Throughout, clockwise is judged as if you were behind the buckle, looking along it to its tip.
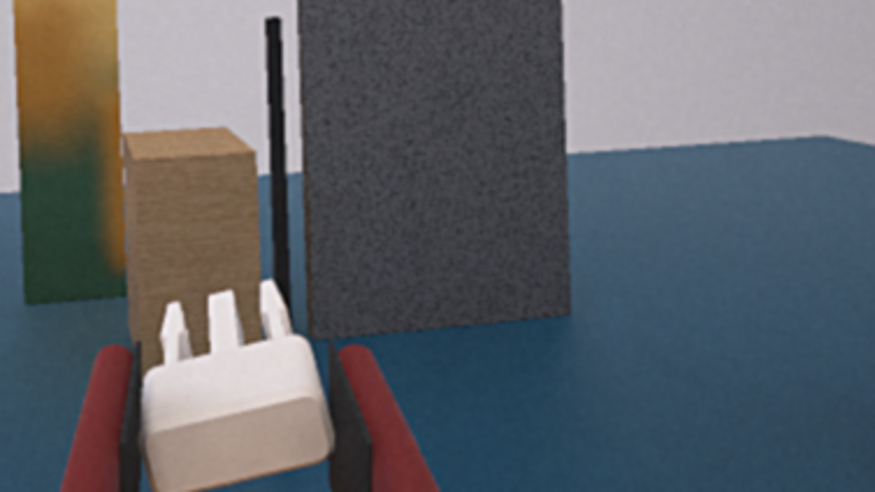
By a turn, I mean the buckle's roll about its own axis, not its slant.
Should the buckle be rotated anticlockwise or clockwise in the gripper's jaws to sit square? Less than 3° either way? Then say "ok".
Clockwise
